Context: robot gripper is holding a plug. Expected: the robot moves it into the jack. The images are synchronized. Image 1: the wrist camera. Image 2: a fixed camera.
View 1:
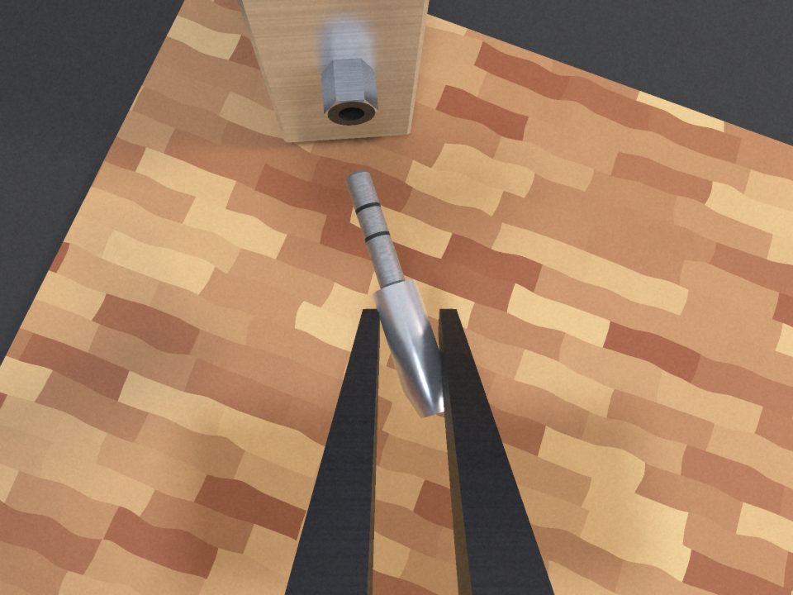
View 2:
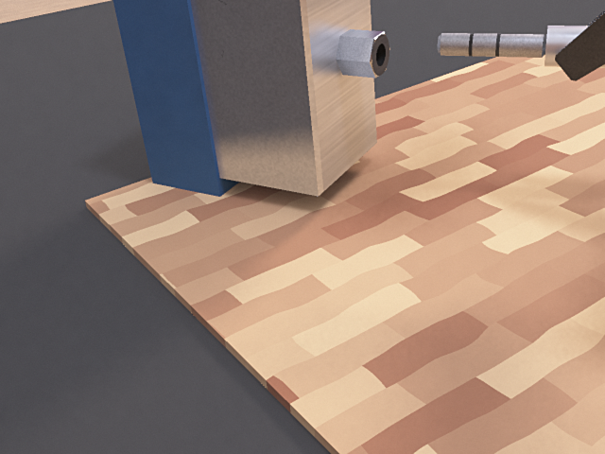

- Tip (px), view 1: (356, 174)
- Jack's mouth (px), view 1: (351, 113)
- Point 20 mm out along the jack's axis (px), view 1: (357, 186)
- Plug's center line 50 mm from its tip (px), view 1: (420, 367)
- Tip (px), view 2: (438, 44)
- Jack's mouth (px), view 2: (380, 54)
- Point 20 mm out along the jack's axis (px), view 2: (442, 60)
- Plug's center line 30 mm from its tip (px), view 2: (546, 46)
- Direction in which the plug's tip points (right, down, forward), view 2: [-0.95, -0.09, 0.29]
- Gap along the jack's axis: 18.7 mm
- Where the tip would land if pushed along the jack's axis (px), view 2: (380, 39)
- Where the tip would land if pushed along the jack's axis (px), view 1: (350, 104)

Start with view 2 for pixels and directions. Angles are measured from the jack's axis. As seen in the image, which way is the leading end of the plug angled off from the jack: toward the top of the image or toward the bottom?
bottom

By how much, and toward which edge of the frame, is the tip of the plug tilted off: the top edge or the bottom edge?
3° toward the bottom edge

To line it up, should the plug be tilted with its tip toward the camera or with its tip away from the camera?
Tilt it 13° with its tip away from the camera.

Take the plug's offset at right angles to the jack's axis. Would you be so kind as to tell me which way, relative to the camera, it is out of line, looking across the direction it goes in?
Toward the camera

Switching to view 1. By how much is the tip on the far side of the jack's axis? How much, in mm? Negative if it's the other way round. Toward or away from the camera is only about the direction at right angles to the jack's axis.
-4.6

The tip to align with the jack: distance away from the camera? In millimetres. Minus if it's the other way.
4.6

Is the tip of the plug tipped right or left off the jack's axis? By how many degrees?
Left, 13°

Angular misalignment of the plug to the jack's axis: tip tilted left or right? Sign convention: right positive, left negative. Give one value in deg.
-13
